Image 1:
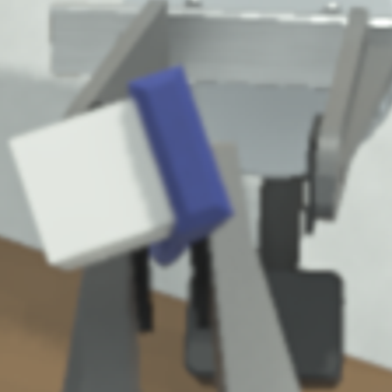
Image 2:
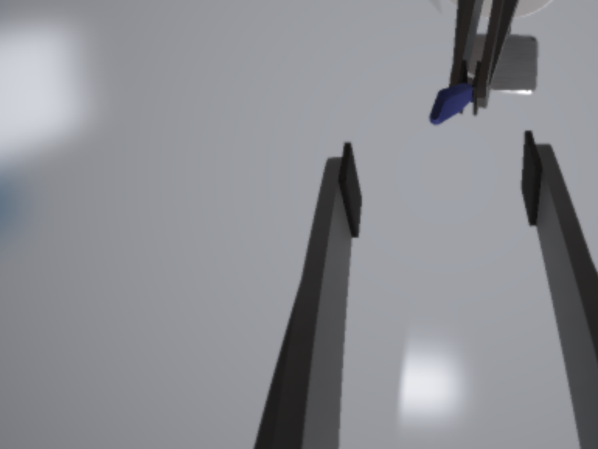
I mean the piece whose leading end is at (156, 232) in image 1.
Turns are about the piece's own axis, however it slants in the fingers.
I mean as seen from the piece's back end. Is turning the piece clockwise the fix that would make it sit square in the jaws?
Yes
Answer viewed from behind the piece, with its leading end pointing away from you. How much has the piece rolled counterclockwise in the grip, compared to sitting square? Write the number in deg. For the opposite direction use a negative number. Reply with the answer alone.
15.2
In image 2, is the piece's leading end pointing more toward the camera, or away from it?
Toward
